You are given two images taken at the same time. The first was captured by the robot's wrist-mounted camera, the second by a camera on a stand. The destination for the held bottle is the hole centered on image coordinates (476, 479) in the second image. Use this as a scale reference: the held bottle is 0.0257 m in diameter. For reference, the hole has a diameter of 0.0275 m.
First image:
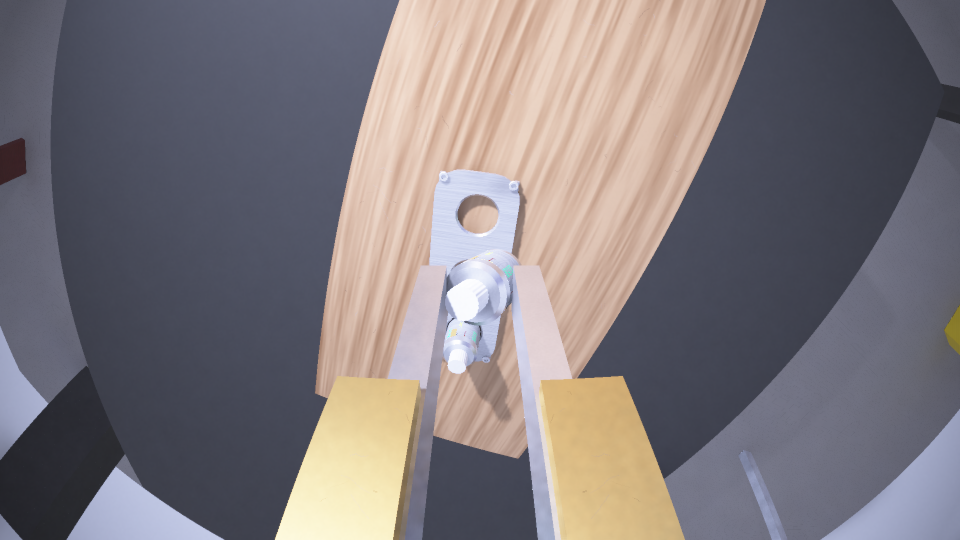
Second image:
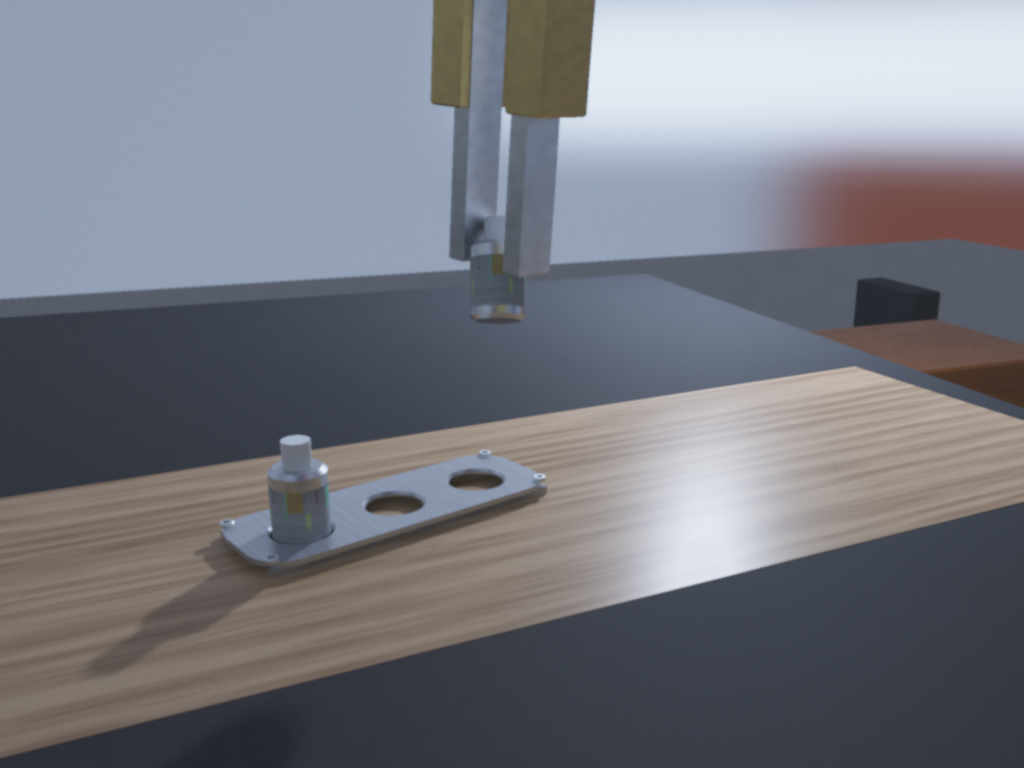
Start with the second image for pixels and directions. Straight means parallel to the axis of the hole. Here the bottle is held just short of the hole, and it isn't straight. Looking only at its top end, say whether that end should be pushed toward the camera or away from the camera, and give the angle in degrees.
Toward the camera, 20.3°
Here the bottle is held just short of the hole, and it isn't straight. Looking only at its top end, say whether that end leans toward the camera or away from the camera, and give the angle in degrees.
Away from the camera, 20.3°
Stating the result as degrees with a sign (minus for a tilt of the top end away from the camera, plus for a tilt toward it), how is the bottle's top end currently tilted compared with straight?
-20.3°
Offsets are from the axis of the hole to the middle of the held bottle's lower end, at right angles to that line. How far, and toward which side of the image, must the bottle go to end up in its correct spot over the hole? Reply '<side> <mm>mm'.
left 11.5mm
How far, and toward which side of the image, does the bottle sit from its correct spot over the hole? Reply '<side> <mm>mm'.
right 11.5mm
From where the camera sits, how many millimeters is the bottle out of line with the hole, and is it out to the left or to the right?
11.5 mm, to the right
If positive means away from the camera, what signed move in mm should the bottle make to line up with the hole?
+12.7 mm
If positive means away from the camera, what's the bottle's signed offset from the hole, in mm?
-12.7 mm
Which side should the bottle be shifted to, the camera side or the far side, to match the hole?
The far side, 12.7 mm.
